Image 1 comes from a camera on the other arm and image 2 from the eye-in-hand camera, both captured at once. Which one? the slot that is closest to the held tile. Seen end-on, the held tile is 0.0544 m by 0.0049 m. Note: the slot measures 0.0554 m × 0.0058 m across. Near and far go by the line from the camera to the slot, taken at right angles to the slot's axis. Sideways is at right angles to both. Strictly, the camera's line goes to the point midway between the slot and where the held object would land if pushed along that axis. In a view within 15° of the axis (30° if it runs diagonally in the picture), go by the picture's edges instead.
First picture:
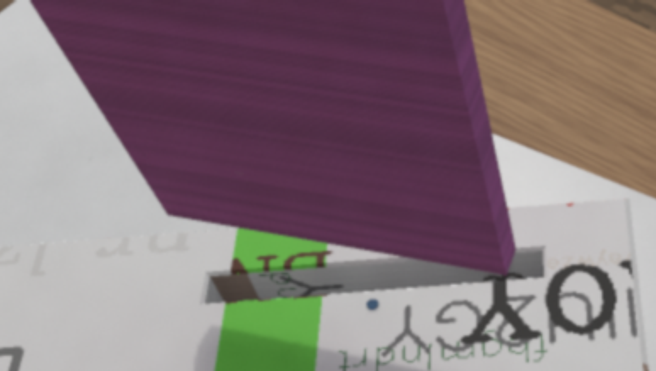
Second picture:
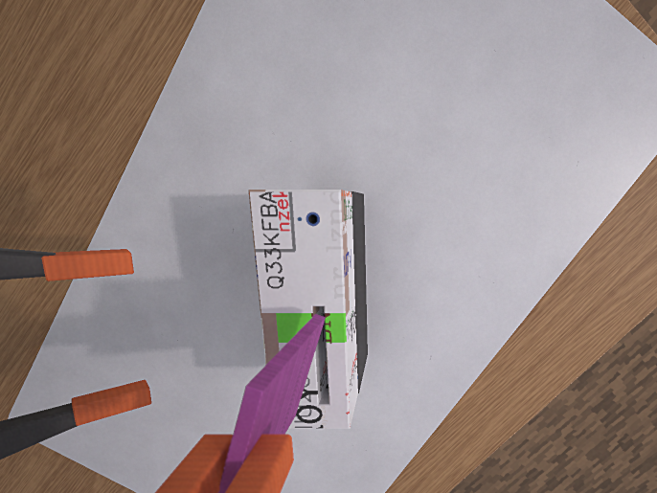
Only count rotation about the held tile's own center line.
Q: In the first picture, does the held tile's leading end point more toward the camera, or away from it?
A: Away
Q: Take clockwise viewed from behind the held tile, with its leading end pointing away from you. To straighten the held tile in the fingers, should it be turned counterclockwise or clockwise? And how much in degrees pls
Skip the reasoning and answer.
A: 19° counterclockwise
